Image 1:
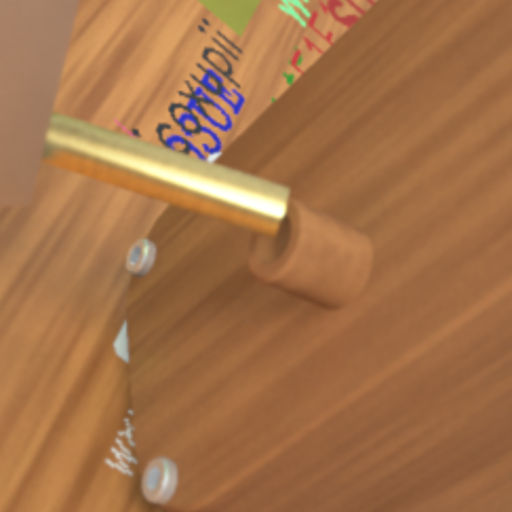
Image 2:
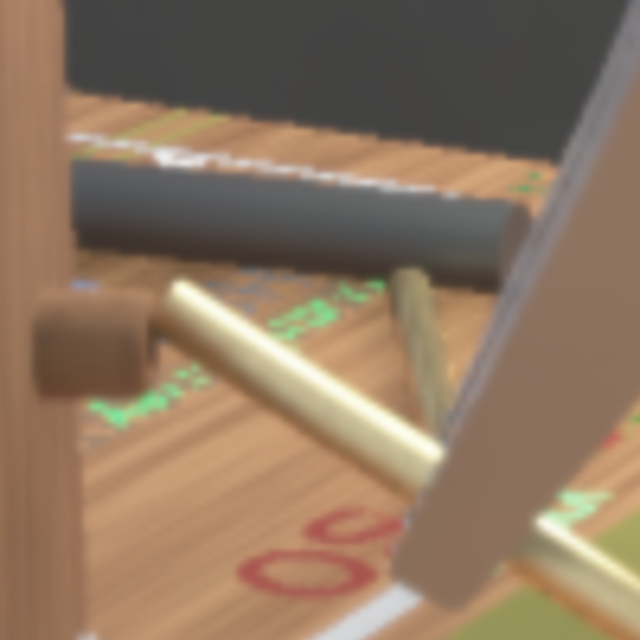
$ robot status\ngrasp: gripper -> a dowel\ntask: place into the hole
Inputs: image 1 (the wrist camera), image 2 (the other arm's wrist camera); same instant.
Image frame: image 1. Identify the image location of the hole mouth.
(273, 238)
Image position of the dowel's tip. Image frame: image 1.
(281, 213)
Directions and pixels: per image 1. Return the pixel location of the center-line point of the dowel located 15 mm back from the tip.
(133, 164)
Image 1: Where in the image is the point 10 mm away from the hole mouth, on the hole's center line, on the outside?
(191, 202)
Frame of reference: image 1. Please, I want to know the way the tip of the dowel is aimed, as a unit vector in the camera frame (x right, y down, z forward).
[0.94, 0.30, -0.17]
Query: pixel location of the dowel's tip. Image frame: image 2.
(169, 308)
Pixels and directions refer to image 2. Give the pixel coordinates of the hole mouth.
(152, 345)
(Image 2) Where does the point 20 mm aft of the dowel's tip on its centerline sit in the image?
(368, 439)
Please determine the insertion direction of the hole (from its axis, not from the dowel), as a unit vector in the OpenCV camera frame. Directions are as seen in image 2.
[-1.00, -0.01, 0.00]
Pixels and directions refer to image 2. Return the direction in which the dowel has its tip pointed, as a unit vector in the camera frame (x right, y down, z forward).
[-0.83, -0.50, 0.24]
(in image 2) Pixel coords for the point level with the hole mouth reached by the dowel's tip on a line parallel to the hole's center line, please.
(150, 308)
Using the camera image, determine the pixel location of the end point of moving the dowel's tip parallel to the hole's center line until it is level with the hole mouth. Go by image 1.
(294, 219)
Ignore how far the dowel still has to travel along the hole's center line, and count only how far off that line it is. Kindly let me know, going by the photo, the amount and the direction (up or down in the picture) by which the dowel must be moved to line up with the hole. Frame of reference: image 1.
Down, 3 mm
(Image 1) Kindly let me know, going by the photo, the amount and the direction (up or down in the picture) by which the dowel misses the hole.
Up, 3 mm
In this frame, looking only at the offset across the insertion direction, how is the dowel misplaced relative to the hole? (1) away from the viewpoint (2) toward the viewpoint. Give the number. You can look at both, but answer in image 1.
2
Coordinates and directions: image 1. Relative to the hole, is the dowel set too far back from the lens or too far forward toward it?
Too far forward toward the lens, 2 mm.
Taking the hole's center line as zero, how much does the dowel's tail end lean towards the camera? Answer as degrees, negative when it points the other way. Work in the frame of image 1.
-33.0
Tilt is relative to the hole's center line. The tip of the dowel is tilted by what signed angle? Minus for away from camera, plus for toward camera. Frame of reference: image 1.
+33.0°
